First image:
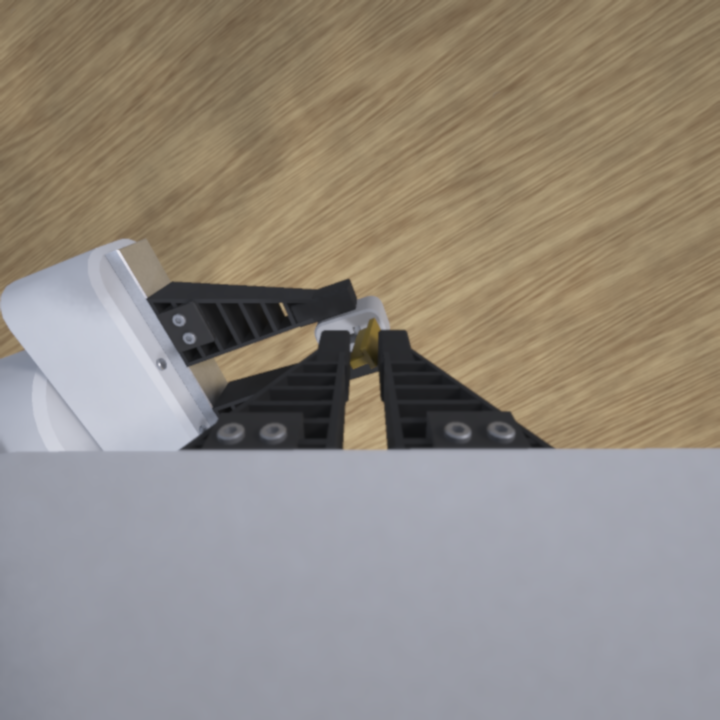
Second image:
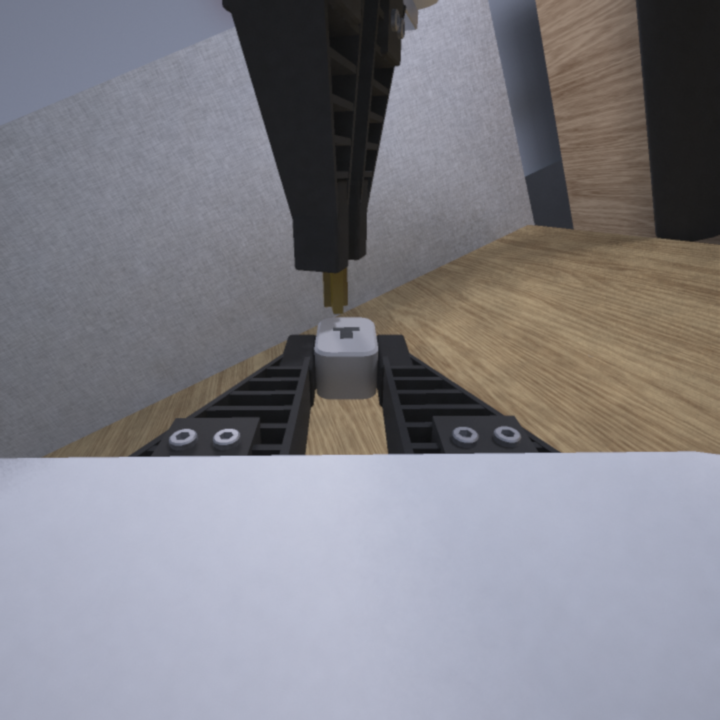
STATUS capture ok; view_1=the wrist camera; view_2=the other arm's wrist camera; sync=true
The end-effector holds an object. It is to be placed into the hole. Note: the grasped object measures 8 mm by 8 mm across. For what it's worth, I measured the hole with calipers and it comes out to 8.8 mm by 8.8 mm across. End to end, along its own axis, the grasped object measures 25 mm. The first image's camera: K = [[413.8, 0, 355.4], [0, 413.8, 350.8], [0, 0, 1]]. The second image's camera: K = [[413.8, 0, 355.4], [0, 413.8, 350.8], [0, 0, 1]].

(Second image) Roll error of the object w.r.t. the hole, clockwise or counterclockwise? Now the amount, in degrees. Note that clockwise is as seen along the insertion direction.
9° counterclockwise

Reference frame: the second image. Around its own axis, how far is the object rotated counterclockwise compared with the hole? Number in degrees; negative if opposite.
+9

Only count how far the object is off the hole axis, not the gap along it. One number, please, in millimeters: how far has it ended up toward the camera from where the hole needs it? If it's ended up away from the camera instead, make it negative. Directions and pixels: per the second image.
-8.7 mm

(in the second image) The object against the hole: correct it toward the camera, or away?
toward the camera

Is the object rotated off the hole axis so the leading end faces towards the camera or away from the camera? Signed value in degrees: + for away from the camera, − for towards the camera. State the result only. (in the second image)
+5

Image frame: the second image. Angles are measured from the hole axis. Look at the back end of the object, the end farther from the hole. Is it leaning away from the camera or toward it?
Toward it

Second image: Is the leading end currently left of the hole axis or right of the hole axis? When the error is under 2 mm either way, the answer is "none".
Left
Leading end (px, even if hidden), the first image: (370, 329)
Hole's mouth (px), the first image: (352, 338)
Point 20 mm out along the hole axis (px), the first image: (348, 362)
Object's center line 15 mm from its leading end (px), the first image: (364, 348)
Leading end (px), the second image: (336, 309)
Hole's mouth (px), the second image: (346, 332)
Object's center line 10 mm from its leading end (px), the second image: (336, 281)
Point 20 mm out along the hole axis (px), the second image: (346, 272)
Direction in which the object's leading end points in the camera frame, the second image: [-0.01, 0.84, 0.54]
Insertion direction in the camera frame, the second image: [-0.01, 0.89, 0.46]
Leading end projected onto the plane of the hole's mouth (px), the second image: (337, 322)
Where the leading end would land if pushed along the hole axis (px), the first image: (370, 324)

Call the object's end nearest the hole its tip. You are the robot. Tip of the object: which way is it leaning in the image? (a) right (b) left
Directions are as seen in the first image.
a

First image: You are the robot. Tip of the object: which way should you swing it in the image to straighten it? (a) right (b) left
b
